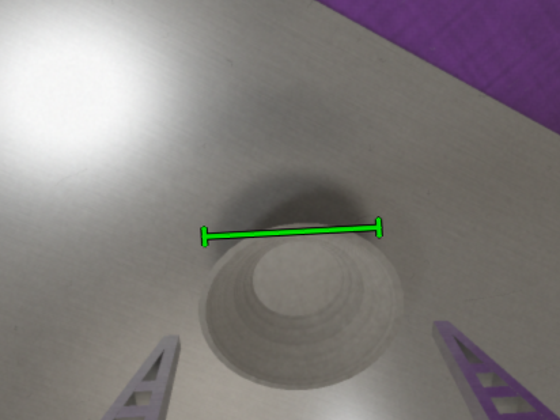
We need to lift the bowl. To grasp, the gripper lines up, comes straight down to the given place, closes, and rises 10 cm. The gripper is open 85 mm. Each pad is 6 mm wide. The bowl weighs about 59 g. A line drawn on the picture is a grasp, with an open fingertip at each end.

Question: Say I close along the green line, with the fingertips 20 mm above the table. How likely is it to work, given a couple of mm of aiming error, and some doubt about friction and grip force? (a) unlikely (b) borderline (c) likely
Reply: a
